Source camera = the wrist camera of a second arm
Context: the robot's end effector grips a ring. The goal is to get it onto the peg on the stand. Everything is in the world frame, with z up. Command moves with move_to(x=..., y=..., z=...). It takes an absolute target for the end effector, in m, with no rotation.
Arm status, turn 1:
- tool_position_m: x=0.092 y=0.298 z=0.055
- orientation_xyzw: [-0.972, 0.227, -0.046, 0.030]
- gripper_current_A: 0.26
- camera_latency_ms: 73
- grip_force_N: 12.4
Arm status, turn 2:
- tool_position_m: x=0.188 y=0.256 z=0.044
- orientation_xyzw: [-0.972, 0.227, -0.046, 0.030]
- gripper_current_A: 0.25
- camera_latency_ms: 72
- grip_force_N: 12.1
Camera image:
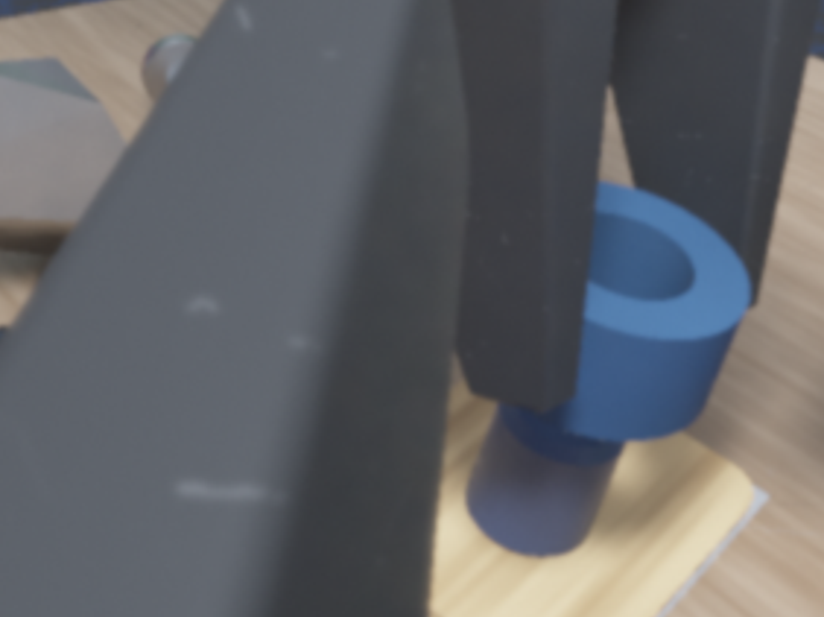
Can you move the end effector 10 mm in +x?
move_to(x=0.198, y=0.256, z=0.044)
